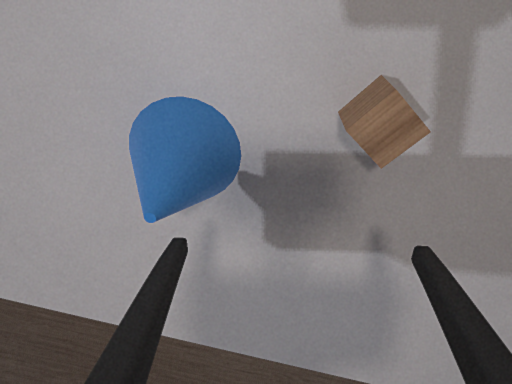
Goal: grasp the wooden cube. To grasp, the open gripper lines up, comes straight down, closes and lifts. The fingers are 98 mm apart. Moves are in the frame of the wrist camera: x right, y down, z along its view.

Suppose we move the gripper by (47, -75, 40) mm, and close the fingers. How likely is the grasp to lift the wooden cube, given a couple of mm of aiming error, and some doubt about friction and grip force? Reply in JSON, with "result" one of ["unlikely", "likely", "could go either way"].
{"result": "unlikely"}

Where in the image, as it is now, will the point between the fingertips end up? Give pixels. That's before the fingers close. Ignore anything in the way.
(376, 100)
